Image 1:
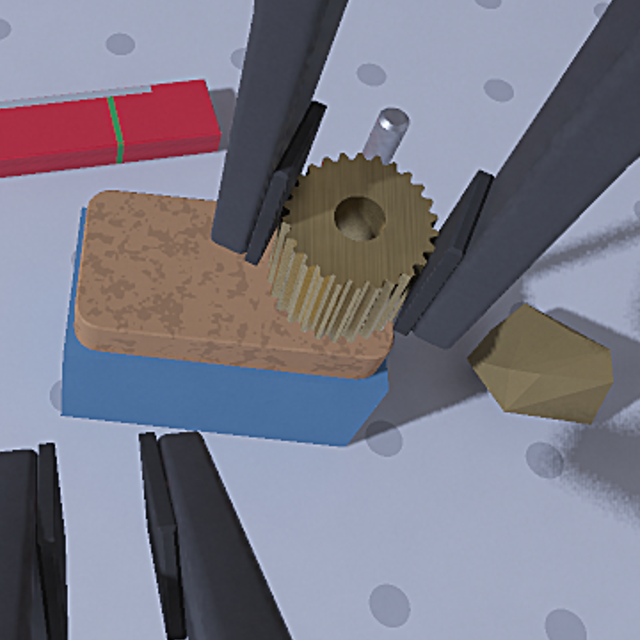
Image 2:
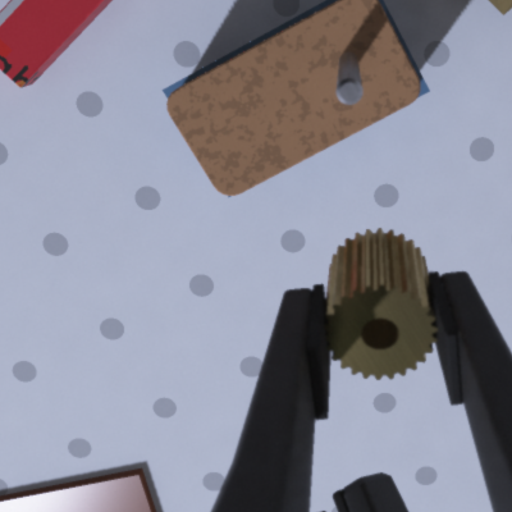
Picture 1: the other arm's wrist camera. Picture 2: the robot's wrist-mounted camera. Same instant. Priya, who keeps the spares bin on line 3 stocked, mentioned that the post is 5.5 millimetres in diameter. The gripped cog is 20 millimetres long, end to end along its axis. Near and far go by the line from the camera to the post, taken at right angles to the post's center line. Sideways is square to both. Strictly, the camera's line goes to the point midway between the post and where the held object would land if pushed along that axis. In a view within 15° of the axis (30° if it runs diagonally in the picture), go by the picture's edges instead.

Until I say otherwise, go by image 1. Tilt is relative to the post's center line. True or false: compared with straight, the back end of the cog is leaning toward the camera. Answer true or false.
true
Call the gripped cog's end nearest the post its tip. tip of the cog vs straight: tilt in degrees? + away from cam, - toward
+7°
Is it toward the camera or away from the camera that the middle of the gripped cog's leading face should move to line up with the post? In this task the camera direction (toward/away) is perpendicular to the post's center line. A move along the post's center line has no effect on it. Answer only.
away
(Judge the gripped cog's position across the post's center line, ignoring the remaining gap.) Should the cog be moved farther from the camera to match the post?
Yes
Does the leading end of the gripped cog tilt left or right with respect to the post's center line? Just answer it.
right
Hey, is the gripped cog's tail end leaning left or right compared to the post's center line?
left
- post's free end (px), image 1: (395, 116)
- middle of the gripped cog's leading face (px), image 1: (335, 278)
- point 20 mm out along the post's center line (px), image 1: (433, 39)
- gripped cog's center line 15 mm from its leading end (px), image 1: (352, 236)
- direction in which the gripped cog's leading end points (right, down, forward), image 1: [0.06, 0.46, 0.89]
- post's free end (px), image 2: (349, 92)
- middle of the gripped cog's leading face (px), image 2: (378, 271)
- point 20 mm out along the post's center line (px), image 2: (350, 110)
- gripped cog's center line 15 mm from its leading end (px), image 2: (379, 315)
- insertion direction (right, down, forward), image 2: [-0.04, -0.22, 0.97]
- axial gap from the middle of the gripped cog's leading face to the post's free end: 3.5 mm
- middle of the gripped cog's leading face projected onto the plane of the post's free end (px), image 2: (377, 264)
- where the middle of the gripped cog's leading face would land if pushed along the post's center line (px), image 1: (329, 289)
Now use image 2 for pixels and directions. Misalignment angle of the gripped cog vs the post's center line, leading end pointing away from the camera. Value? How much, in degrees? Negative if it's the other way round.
-7
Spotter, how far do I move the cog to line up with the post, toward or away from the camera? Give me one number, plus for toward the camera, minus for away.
+38.1 mm
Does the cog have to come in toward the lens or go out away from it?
in
